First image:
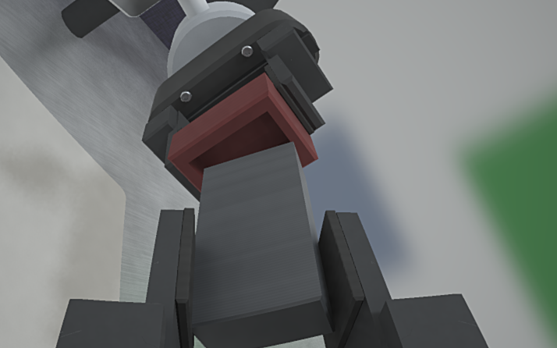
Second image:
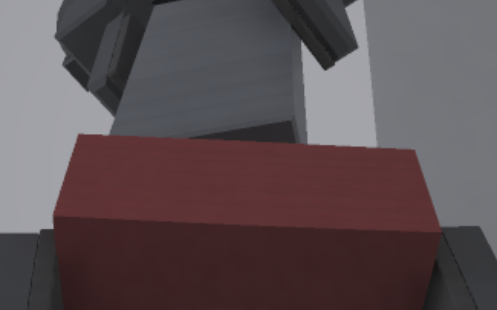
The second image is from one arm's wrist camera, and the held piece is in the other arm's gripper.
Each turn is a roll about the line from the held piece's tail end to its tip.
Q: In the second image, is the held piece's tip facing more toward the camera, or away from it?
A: Toward

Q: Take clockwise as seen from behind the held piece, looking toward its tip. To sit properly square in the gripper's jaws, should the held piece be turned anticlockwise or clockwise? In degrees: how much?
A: 24 degrees clockwise

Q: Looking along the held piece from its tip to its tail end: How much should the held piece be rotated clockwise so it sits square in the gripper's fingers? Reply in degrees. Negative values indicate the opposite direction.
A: -24
